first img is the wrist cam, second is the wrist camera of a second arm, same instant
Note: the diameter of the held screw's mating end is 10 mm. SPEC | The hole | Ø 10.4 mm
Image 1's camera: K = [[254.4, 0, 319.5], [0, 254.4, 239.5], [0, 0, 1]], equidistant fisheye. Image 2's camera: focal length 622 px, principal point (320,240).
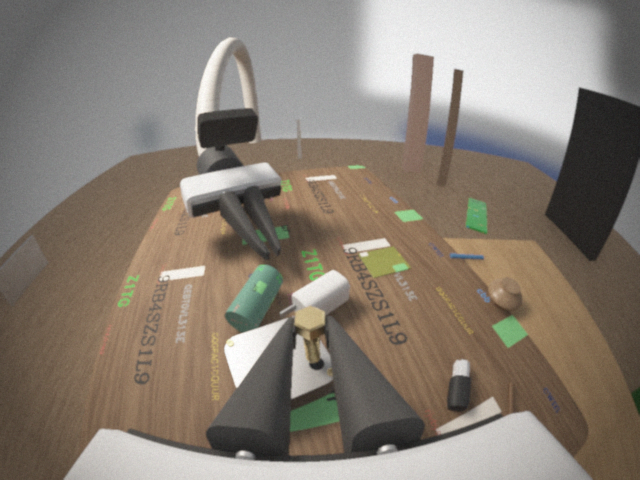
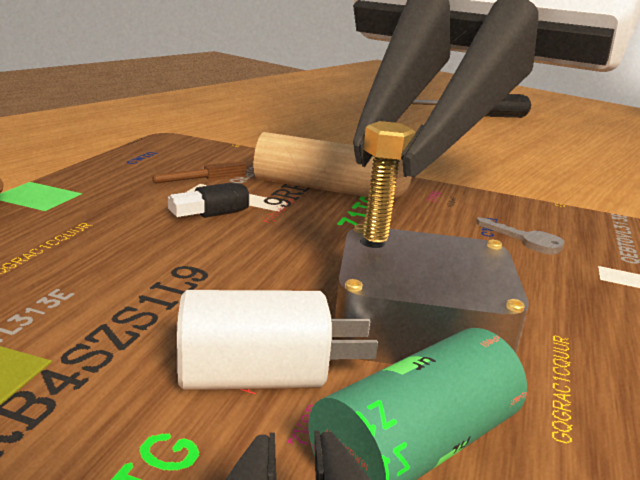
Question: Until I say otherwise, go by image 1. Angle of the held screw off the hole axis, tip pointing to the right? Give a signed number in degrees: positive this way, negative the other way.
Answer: 1
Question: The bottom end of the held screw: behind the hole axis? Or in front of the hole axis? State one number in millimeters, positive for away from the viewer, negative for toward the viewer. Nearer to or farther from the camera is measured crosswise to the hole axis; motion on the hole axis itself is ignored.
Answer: 3.3
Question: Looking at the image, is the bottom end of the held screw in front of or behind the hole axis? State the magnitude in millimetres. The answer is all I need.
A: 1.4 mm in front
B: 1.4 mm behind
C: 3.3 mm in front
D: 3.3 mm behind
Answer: D
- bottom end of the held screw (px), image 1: (313,356)
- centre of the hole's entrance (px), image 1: (316,363)
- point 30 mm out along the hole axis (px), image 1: (316,340)
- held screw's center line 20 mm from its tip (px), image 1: (311,341)
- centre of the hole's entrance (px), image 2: (372,242)
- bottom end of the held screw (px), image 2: (375,237)
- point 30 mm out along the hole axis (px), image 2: (381,171)
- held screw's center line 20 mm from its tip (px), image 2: (382,189)
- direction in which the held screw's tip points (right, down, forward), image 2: [-0.09, 0.90, 0.43]
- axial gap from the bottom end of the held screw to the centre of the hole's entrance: 4.2 mm
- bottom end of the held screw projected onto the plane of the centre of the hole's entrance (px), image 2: (374,246)
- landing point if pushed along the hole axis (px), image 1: (313,359)
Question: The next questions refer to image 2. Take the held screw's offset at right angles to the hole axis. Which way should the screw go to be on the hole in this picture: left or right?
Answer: left
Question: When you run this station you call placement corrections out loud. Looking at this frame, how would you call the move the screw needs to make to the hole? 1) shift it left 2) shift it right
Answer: 1
